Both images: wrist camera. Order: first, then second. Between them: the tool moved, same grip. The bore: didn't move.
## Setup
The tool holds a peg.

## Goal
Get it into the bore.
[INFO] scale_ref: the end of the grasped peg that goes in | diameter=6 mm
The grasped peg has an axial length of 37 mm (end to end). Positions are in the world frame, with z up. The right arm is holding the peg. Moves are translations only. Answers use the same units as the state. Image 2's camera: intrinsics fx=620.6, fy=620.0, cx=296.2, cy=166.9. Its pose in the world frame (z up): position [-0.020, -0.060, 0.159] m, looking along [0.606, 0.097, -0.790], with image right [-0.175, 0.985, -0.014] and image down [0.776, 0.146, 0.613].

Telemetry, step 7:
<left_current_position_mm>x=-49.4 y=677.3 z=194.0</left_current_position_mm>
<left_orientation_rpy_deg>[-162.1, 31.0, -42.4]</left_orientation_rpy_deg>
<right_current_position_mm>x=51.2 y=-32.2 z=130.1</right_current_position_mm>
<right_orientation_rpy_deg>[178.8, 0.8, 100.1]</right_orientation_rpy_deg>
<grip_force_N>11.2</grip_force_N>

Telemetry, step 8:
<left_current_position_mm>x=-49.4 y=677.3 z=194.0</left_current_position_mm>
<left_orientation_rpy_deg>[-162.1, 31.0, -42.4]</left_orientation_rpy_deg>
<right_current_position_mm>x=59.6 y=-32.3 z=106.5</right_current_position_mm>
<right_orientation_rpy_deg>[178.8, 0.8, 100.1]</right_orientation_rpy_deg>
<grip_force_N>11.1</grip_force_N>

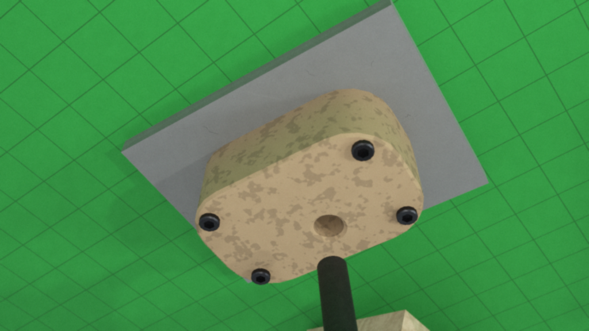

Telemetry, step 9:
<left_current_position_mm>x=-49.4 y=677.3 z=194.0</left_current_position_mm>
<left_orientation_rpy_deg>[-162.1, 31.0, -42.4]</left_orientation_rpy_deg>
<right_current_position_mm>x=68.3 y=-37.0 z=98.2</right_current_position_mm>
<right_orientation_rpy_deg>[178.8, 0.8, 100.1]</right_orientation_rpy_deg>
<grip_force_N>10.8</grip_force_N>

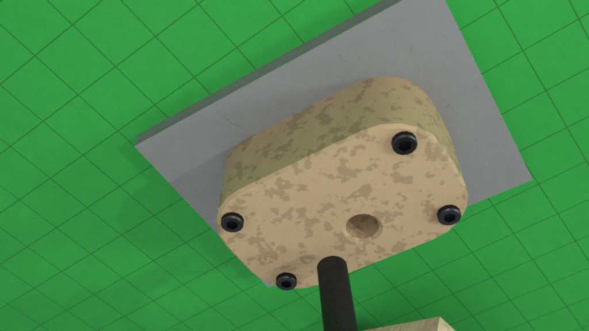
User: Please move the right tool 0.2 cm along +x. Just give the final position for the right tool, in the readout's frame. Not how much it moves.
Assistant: x=70.3 y=-37.0 z=98.2
